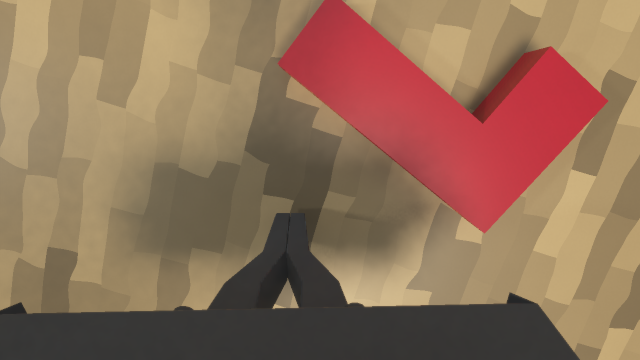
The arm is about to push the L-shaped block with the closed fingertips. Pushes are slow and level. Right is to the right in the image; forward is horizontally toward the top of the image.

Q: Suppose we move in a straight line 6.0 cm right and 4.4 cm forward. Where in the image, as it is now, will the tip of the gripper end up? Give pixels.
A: [460, 105]

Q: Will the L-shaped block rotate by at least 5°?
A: No
